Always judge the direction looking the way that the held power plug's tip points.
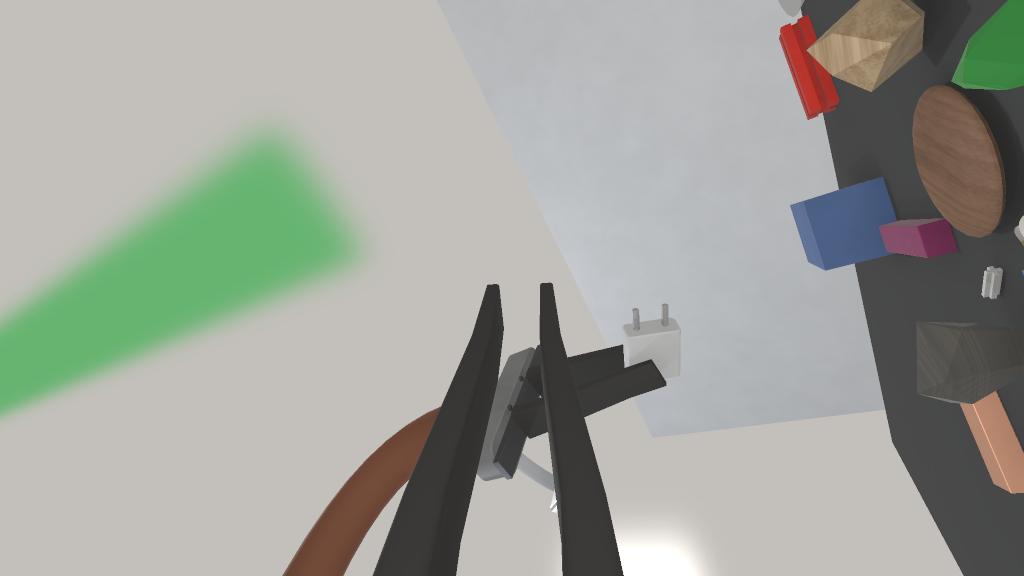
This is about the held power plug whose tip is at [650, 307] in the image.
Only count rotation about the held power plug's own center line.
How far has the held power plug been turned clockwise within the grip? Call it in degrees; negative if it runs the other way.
17.4
